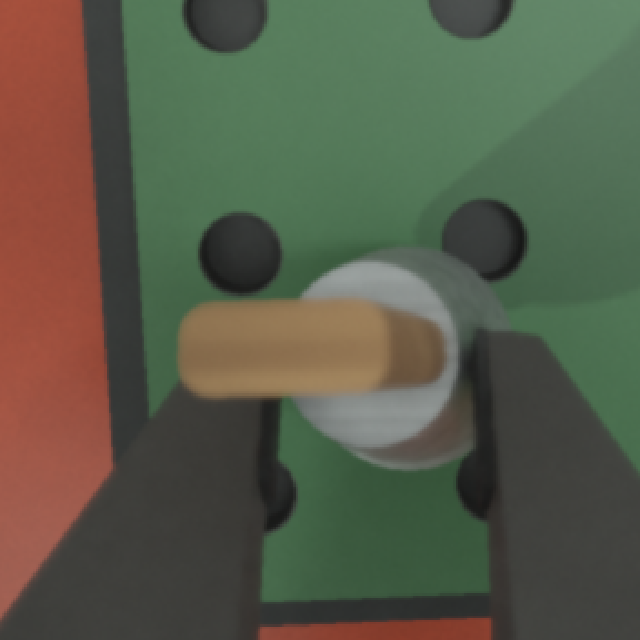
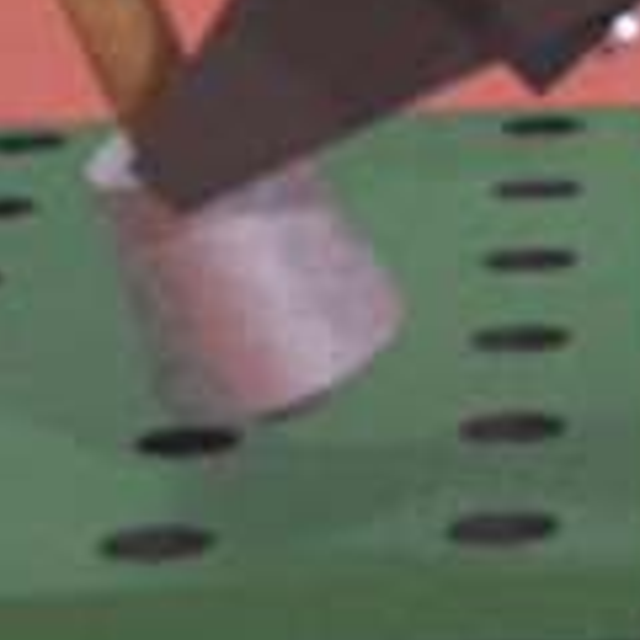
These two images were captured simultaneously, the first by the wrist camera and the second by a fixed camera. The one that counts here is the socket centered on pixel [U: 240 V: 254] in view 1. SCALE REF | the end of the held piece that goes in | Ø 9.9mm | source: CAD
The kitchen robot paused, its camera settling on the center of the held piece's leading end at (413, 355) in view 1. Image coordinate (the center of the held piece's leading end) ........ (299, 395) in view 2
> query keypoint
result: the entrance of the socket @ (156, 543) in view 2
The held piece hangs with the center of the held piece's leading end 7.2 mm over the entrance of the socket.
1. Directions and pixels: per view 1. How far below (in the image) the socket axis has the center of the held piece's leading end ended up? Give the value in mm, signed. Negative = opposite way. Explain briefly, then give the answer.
Tip at (413, 355), socket at (240, 254)
Gap along the axis ≈ 7.2 mm
Pushed straight in, it lands at (411, 339)
Its miss has a component of 83.7 px toward the bottom of the picture
Scale that way ≈ 7.69 px/mm
Offset = 83.7 / 7.69 = 10.9 mm
=> 10.9

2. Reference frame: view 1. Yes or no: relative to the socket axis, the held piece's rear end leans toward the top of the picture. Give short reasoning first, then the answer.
Tip at (413, 355)
50 mm back along its center line: (314, 349)
If it were straight, that would be at (433, 546)
The difference has a component of 181.9 px toward the top of the picture
At about 12.83 px/mm, that's 181.9 / 12.83 = 14.2 mm
Its rear end leans asin(14.2 / 50) = 16° that way, so its tip points toward the bottom of the picture
=> yes

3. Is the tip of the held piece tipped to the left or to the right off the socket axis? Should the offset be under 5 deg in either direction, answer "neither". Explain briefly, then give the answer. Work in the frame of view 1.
Tip at (413, 355)
50 mm back along its center line: (314, 349)
If it were straight, that would be at (433, 546)
The difference has a component of 119.0 px to the left
At about 13.01 px/mm, that's 119.0 / 13.01 = 9.1 mm
Its rear end leans asin(9.1 / 50) = 10° that way, so its tip points to the right
=> right

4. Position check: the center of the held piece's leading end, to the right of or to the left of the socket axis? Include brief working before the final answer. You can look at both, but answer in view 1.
Tip at (413, 355), socket at (240, 254)
Gap along the axis ≈ 7.2 mm
Pushed straight in, it lands at (411, 339)
Its miss has a component of 170.7 px to the right
Scale that way ≈ 7.74 px/mm
Offset = 170.7 / 7.74 = 22.1 mm
=> right
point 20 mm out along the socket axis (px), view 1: (217, 289)
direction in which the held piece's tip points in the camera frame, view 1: [0.21, 0.25, 0.95]
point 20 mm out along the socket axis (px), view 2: (132, 334)
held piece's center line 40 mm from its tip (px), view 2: (123, 25)
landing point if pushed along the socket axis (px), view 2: (307, 466)

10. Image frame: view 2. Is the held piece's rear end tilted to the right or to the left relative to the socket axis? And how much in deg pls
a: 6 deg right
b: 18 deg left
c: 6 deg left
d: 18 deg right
b

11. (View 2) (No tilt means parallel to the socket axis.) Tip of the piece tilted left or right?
Right
